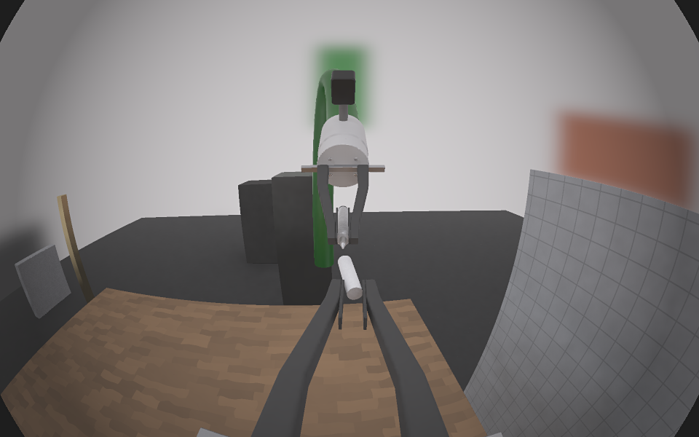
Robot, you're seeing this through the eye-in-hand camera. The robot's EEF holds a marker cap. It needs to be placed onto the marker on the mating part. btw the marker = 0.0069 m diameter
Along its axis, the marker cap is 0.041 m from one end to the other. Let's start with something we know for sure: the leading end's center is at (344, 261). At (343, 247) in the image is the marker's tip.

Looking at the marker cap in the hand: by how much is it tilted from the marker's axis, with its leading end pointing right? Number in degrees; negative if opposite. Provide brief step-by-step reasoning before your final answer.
Leading end at (344, 261)
30 mm back along its center line: (351, 283)
If it were straight, that would be at (344, 280)
The difference has a component of 7.1 px right
At about 1.4 px/mm, that's 7.1 / 1.4 = 5.1 mm
Its tail end leans asin(5.1 / 30) = 10° that way, so its leading end points left
Answer: -10
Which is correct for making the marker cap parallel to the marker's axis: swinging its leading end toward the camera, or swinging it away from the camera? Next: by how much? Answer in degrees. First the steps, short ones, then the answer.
Leading end at (344, 261)
30 mm back along its center line: (351, 283)
If it were straight, that would be at (344, 280)
The difference has a component of 3.4 px away from the camera
At about 1.16 px/mm, that's 3.4 / 1.16 = 2.9 mm
Its tail end leans asin(2.9 / 30) = 6° that way, so its leading end points toward the camera
Answer: away, 6 degrees
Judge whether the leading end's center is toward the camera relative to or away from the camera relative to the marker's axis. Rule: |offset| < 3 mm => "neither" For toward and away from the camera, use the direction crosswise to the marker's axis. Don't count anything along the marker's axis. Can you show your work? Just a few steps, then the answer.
Leading end at (344, 261), marker at (343, 247)
Gap along the axis ≈ 28.5 mm
Pushed straight on, it lands at (344, 246)
Its miss has a component of 1.2 px toward the camera
Scale that way ≈ 0.98 px/mm
Offset = 1.2 / 0.98 = 1.2 mm
Answer: neither
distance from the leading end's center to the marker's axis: 1.7 mm
